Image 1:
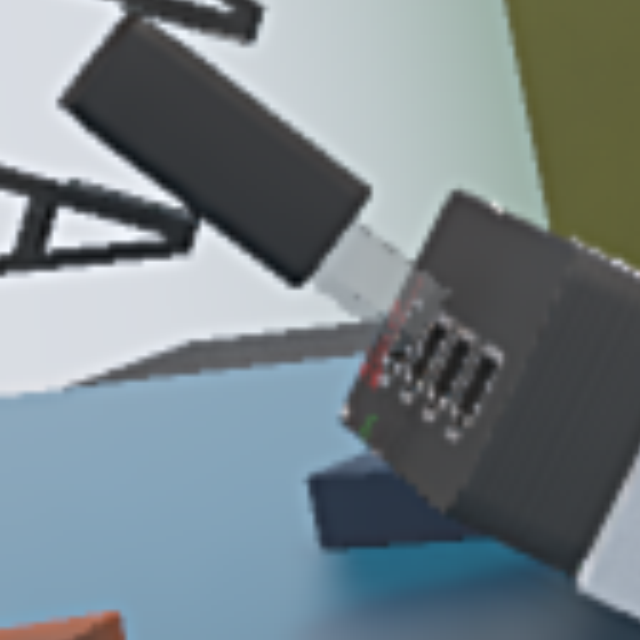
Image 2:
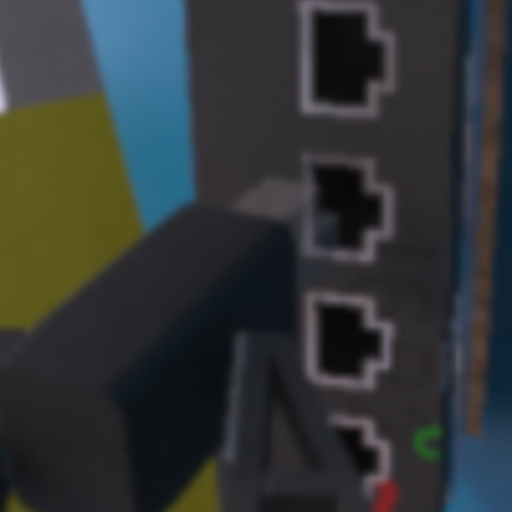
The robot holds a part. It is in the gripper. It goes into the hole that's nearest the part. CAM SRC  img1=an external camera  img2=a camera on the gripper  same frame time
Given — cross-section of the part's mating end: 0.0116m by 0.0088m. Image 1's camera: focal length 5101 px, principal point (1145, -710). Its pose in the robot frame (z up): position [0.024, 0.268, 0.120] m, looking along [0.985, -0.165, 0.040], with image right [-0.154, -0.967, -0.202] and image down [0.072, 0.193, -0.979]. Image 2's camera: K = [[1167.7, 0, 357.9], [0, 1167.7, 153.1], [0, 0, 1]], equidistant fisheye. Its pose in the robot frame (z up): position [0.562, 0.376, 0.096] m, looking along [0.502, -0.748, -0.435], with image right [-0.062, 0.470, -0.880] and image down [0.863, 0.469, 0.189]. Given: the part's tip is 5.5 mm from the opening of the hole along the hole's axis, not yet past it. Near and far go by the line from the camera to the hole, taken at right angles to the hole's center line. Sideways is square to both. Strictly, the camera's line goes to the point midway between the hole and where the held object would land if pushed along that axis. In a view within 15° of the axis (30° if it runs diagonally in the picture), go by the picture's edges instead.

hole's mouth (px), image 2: (339, 208)
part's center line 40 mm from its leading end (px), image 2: (117, 403)
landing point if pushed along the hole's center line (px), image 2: (305, 204)
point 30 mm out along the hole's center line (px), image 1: (225, 255)
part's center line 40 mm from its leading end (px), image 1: (159, 106)
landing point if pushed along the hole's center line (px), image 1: (469, 333)
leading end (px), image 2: (294, 225)
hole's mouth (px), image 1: (452, 366)

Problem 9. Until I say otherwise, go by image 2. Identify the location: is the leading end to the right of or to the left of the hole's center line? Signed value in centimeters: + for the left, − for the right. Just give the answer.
0.4

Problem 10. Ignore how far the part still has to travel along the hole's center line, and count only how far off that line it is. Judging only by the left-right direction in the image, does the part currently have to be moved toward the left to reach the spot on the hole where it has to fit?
No

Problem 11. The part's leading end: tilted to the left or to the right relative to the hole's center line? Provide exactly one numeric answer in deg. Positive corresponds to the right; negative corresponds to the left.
10.1

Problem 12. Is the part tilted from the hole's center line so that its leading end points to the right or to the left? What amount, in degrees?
right, 10.1 degrees
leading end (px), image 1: (428, 312)
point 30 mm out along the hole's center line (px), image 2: (279, 338)

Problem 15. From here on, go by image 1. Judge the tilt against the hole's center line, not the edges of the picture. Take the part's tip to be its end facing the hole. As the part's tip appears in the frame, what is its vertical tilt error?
Tip tilted down

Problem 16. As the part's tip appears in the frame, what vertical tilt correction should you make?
Tip tilted up
